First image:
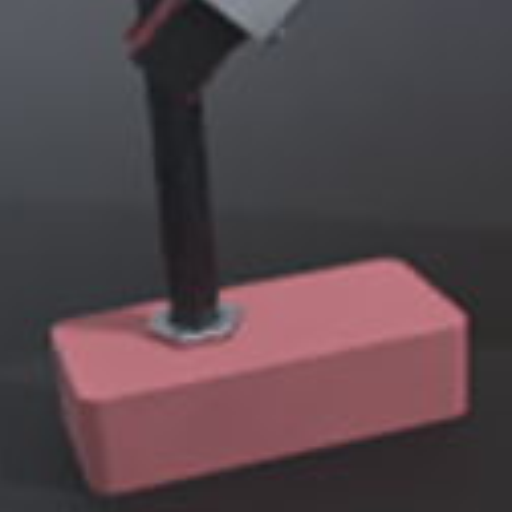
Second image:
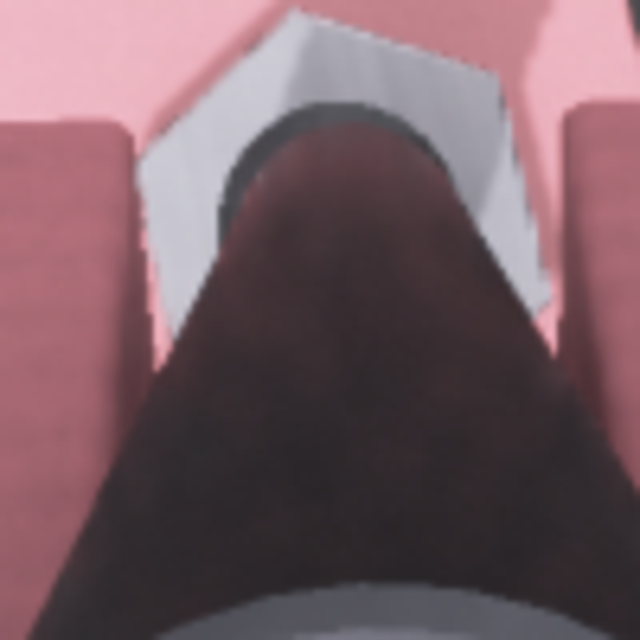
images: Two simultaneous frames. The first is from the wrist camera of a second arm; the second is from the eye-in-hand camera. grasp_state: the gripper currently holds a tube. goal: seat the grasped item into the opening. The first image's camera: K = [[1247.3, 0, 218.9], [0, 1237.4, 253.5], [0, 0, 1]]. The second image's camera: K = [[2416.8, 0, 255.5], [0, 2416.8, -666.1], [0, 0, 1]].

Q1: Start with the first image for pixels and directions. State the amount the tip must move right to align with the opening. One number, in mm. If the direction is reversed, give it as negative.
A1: 0

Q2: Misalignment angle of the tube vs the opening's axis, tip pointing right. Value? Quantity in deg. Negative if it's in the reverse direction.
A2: 0

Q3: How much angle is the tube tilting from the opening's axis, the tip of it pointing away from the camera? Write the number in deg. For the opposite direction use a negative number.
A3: 0

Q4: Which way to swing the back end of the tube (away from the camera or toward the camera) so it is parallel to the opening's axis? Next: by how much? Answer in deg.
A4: 0 deg

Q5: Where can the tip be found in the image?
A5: [194, 303]

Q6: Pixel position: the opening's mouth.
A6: [194, 316]

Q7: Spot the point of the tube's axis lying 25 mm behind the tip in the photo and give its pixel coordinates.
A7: [185, 215]

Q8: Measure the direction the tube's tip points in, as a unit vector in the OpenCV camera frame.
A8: [0.08, 0.92, 0.39]

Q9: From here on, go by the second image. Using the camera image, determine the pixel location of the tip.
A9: [352, 242]

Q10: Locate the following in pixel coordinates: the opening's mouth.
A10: [340, 231]

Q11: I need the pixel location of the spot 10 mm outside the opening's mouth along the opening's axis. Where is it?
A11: [342, 247]

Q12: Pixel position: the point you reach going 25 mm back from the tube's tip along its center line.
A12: [354, 292]

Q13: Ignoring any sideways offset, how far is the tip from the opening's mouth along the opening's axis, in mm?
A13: 3 mm

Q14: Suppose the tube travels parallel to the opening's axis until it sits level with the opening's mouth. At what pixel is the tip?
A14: [351, 237]

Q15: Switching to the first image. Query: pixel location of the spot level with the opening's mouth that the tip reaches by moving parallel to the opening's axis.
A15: [195, 315]
